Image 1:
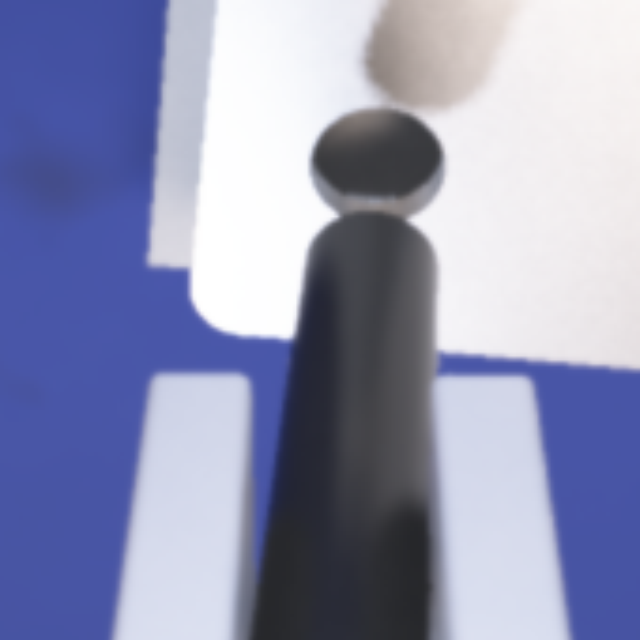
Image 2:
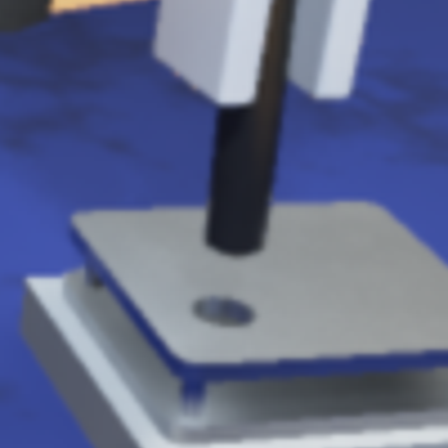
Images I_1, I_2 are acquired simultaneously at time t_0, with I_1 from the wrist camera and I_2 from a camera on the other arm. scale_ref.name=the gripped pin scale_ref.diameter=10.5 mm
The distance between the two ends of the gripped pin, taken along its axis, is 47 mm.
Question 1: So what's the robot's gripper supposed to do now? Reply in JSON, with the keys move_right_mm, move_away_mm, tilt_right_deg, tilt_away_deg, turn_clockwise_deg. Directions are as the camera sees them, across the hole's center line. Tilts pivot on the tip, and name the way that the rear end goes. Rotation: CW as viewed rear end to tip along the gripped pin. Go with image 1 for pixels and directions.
{"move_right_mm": 0.7, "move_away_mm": -0.8, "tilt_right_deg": 4, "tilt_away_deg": 1, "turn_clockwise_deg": 0}
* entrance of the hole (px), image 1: (377, 167)
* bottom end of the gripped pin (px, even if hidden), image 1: (371, 265)
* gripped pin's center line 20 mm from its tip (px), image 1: (357, 437)
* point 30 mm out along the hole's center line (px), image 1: (385, 403)
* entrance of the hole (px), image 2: (223, 311)
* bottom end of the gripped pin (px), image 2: (234, 244)
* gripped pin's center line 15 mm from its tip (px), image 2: (244, 158)
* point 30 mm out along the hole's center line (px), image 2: (253, 142)
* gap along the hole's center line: 12.7 mm
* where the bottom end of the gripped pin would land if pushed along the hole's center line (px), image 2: (222, 314)
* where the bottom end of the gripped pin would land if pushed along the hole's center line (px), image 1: (369, 175)

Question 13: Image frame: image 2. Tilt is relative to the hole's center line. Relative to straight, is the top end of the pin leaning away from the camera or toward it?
It leans 2 degrees toward the camera.

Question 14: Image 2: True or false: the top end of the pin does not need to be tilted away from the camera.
False

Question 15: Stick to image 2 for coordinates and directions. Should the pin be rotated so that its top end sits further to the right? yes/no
yes
